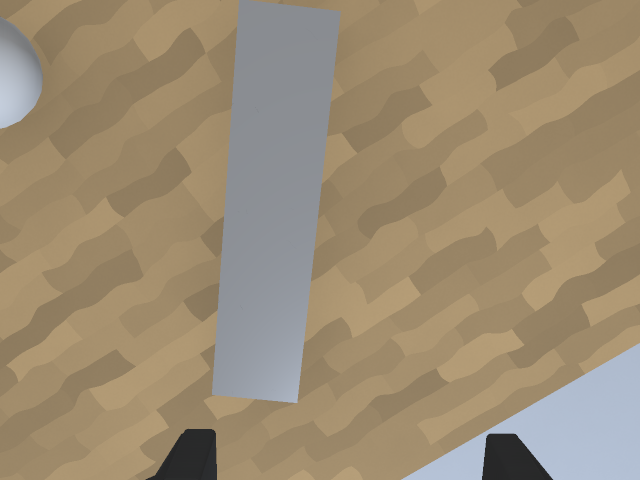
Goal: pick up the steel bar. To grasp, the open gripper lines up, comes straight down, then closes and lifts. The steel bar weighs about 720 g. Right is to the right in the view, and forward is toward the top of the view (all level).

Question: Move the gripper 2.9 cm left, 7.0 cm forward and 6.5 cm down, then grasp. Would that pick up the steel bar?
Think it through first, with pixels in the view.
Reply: Open fingertips: (160, 167) and (358, 170)
Their height above the table: 0.7 cm
Way in: clear.
The fingers overlap it by 1.6 cm from their tips.
Width at the pads: 3.0 cm
Once gripped, the pads press on it head-on.
Weight: about 720 g
Center of mass: (273, 212), 1.5 cm horizontally from the middle of where it's gripped
The pads can hold that.
Answer: Yes
